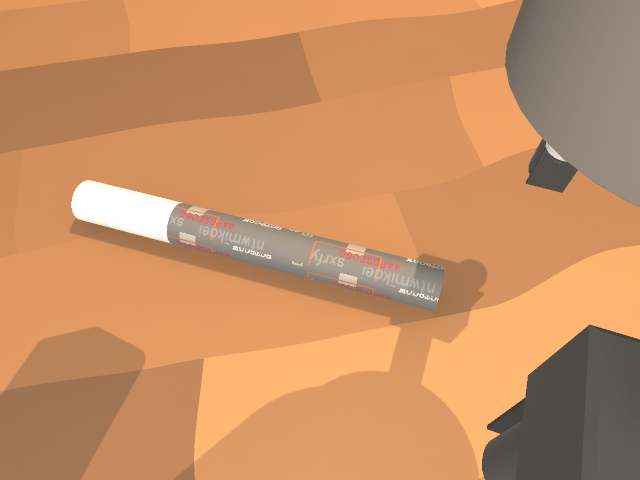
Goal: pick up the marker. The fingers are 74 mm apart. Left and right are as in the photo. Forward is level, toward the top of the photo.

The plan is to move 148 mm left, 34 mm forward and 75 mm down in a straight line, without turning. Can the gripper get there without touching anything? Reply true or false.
false
